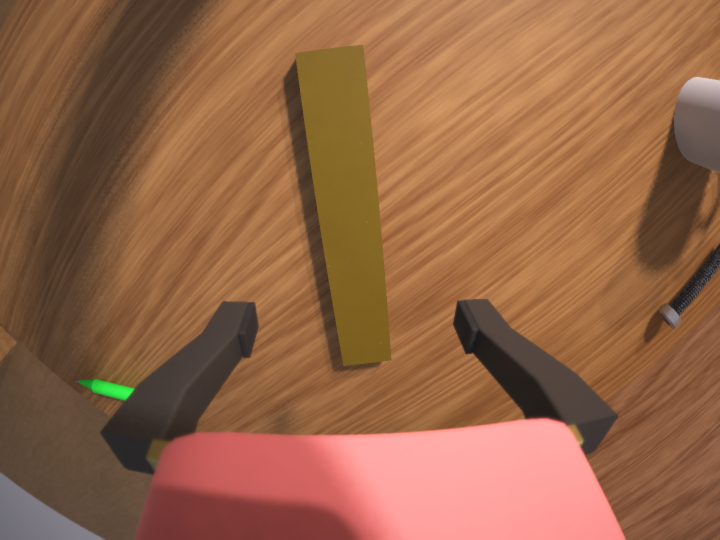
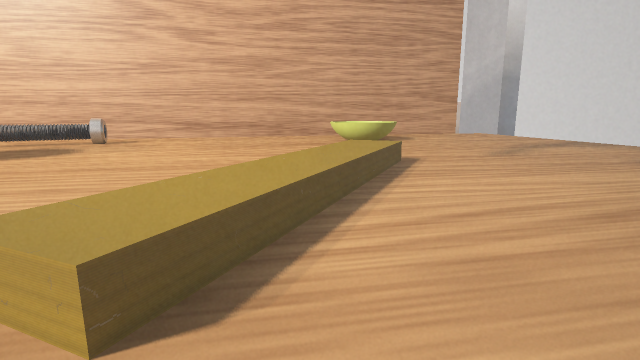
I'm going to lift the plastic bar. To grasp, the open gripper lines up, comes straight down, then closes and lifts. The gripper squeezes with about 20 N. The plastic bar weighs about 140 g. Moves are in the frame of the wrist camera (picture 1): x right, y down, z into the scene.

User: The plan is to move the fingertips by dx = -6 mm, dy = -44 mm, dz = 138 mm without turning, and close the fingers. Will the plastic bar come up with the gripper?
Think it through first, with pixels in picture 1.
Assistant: Open fingertips: [301, 230] and [398, 230]
Their height above the table: 5 mm
Way in: clear.
The fingers overlap it by 10 mm from their tips.
Width at the pads: 42 mm
Once gripped, the pads press on it about 5° from head-on.
Weight: about 140 g
Center of mass: [350, 226], 4 mm horizontally from the middle of where it's gripped
The pads can hold that.
Answer: Yes.

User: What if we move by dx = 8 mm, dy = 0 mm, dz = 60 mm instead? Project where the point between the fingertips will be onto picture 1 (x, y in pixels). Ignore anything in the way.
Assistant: [374, 300]

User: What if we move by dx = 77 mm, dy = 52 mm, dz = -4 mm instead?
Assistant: [550, 438]

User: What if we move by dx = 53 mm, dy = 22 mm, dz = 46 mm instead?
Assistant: [467, 345]

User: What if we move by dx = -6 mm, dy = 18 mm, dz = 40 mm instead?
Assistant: [345, 343]
